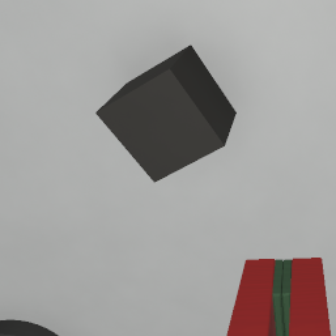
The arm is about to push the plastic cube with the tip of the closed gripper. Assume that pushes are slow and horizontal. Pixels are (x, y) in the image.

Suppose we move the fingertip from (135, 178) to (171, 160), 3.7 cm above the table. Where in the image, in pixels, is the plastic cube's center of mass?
(172, 112)

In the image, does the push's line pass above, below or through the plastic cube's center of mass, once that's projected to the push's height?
Below it

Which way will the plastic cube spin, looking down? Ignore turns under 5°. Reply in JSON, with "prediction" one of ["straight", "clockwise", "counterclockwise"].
{"prediction": "counterclockwise"}
